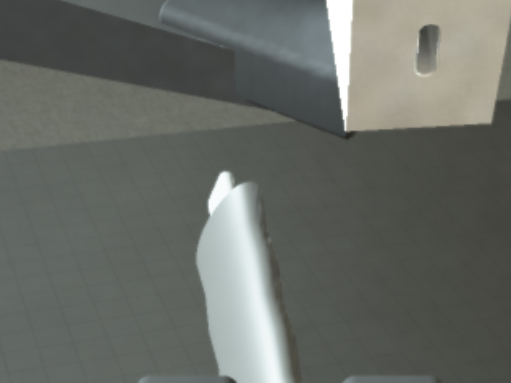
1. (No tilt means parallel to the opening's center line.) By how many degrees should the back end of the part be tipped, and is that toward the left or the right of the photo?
6°, toward the left.
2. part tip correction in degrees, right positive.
6
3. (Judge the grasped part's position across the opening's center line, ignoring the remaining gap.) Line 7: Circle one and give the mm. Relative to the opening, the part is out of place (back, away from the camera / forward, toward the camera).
Back, away from the camera, 14.7 mm
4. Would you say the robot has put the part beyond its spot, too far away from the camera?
Yes
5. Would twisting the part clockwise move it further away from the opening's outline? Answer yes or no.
Yes
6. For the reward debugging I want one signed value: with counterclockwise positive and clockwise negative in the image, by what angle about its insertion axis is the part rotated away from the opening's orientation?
-22°
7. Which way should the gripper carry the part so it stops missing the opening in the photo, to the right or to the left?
It should carry it to the right.
